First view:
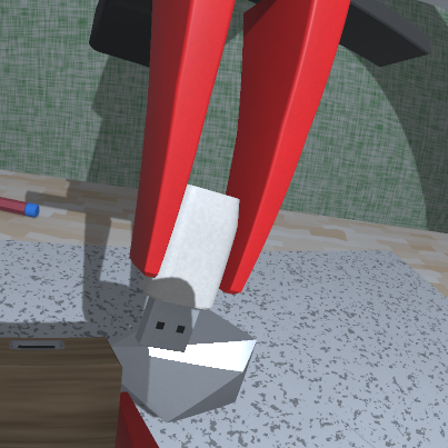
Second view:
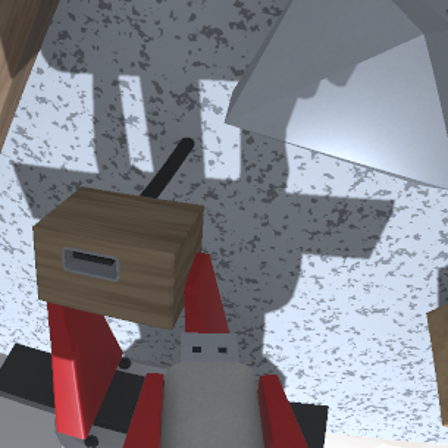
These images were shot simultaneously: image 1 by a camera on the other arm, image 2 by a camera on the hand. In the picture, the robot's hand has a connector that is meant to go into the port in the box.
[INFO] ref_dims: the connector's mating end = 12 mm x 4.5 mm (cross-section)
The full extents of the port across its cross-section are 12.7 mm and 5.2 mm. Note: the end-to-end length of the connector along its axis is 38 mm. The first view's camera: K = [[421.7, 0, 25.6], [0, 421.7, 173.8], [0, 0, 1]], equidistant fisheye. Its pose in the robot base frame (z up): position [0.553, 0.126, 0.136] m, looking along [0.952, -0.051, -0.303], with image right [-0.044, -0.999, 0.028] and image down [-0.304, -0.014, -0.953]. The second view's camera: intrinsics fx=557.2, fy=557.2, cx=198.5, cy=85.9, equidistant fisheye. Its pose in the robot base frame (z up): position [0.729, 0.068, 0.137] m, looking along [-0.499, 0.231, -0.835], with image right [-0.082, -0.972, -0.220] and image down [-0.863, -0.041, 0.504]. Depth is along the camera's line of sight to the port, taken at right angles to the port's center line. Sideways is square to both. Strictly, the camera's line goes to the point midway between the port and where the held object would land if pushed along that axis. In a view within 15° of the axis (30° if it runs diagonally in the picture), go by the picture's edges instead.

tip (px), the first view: [159, 345]
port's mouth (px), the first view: [36, 344]
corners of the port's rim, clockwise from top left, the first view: [12, 341], [60, 341], [62, 348], [11, 348]
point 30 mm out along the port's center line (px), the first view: [38, 230]
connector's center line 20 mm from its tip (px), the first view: [186, 266]
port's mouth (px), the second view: [90, 264]
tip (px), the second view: [208, 340]
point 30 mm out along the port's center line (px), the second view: [25, 337]
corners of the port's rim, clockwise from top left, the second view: [64, 249], [116, 259], [116, 279], [65, 268]
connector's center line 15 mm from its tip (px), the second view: [210, 388]
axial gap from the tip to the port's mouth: 3.3 mm
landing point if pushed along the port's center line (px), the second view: [211, 331]
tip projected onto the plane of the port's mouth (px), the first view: [158, 358]
